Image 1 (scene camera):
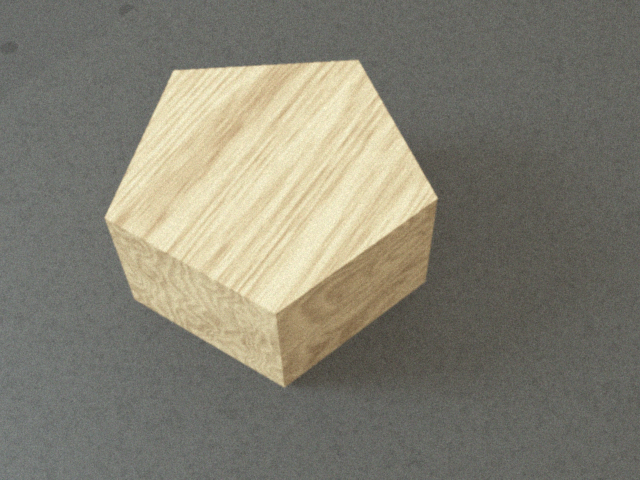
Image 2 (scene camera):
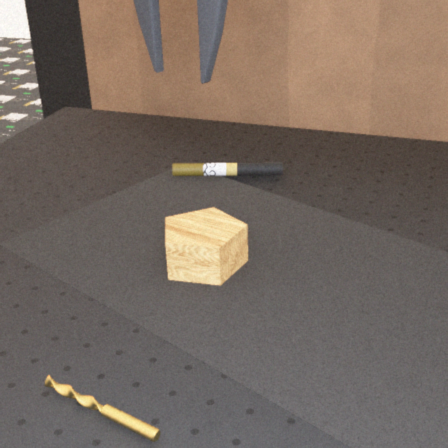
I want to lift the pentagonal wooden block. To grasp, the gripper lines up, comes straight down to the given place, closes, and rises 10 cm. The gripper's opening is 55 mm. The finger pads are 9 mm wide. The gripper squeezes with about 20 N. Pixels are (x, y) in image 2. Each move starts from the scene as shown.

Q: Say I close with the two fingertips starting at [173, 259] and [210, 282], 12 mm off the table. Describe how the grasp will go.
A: A finger hits the pentagonal wooden block on the way in.

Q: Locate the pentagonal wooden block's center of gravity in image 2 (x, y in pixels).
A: [203, 245]

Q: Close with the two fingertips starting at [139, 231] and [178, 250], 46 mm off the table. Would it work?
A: No
